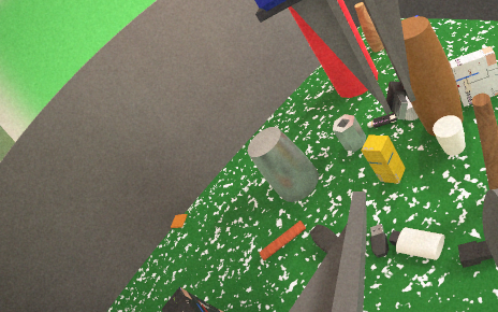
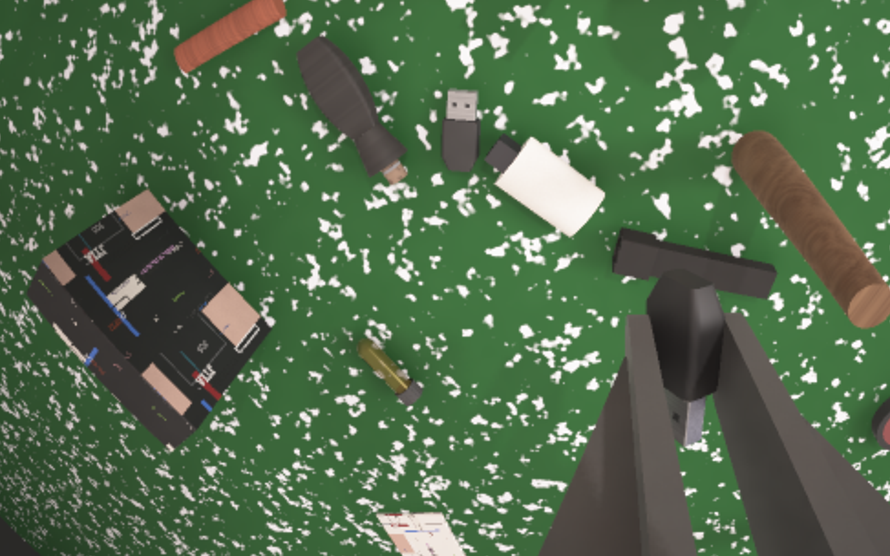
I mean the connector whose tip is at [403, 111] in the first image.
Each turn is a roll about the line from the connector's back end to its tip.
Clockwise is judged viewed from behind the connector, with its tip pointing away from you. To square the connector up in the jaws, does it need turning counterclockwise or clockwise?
clockwise
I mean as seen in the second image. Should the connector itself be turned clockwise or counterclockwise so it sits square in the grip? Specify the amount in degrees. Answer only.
clockwise, 32°
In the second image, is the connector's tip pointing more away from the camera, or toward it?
away
